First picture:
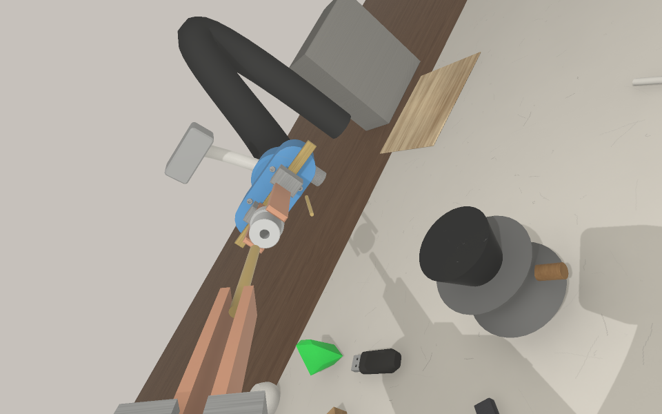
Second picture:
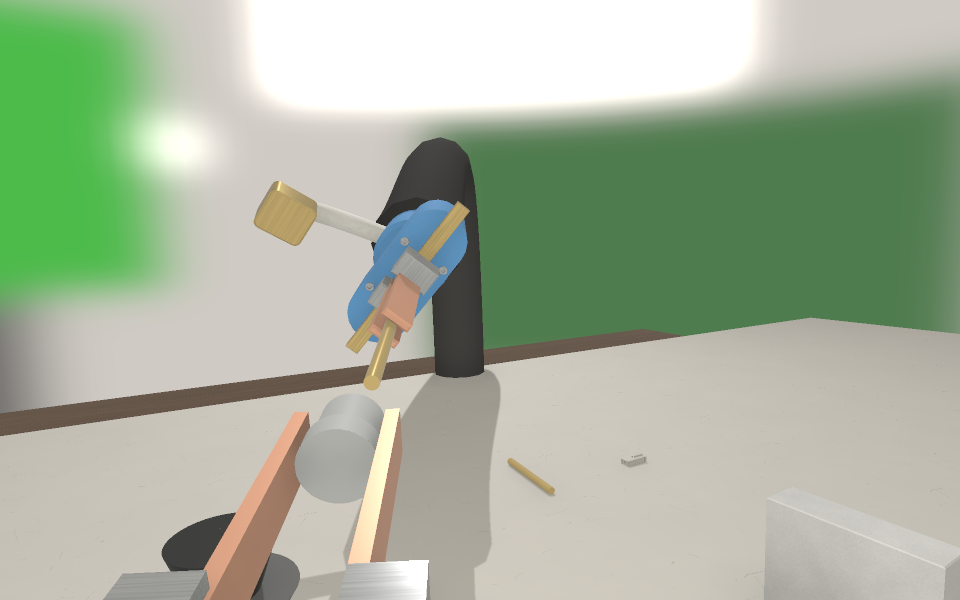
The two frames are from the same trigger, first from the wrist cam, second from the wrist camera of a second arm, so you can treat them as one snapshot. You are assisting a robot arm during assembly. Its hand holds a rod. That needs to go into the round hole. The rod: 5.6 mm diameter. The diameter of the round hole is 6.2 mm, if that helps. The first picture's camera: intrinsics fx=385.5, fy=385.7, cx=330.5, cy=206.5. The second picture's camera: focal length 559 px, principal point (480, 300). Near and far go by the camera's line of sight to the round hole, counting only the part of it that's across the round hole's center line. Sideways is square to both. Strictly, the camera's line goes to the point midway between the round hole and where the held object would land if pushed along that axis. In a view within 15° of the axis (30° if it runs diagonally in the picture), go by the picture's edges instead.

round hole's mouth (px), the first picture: (264, 234)
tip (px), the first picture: (255, 249)
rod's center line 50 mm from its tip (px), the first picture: (241, 294)
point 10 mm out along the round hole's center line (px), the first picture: (263, 240)
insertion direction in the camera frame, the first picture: [-0.07, -0.28, 0.96]
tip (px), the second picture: (371, 382)
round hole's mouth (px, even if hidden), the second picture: (353, 421)
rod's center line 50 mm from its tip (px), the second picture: (388, 332)
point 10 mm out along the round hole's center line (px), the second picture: (359, 406)
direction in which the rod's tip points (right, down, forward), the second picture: [0.05, 0.28, -0.96]
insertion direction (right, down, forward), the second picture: [0.05, 0.28, -0.96]
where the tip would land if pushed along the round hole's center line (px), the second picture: (361, 414)
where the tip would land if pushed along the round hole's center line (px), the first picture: (259, 235)

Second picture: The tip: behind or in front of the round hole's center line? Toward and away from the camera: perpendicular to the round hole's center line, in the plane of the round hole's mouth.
in front

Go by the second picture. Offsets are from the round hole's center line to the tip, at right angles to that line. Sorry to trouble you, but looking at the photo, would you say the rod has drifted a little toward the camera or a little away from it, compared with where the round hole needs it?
toward

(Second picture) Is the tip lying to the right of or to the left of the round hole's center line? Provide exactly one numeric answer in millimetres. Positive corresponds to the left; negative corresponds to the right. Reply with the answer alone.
-1
